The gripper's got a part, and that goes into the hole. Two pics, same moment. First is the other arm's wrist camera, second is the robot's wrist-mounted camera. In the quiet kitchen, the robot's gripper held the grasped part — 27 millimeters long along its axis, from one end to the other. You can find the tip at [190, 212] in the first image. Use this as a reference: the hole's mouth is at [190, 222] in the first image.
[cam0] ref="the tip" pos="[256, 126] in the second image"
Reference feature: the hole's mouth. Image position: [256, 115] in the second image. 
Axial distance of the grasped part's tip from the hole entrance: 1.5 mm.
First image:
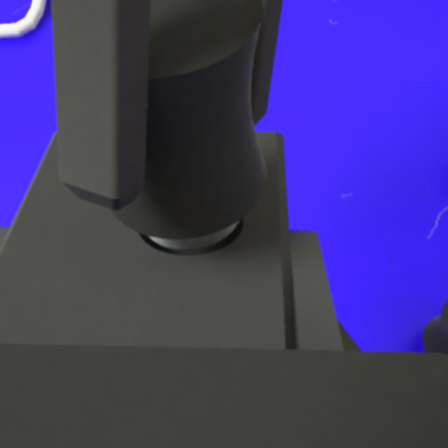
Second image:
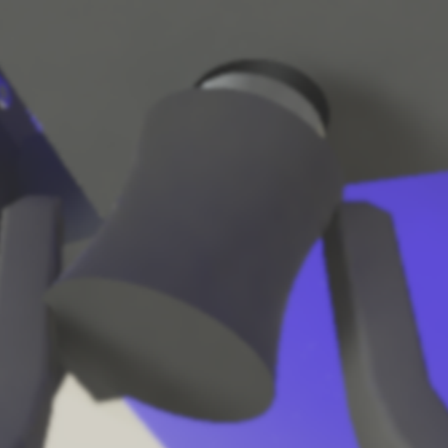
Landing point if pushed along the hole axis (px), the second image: [257, 116]
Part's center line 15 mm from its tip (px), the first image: [174, 117]
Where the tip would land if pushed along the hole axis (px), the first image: [191, 221]
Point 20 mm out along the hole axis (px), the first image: [181, 72]

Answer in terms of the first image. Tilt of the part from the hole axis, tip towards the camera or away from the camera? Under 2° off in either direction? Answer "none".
Away

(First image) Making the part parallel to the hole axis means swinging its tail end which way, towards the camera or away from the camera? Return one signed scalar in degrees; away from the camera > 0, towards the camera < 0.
+11

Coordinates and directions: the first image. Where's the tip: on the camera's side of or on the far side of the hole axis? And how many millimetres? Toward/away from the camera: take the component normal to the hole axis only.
0.1 mm to the far side

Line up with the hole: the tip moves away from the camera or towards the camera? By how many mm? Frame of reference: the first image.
0.1 mm towards
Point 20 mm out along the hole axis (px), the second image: [231, 281]
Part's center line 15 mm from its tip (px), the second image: [203, 243]
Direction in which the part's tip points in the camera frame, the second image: [0.39, -0.76, 0.51]

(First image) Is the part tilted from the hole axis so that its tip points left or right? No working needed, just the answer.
Right

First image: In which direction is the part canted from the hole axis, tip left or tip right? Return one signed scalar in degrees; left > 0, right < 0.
-4
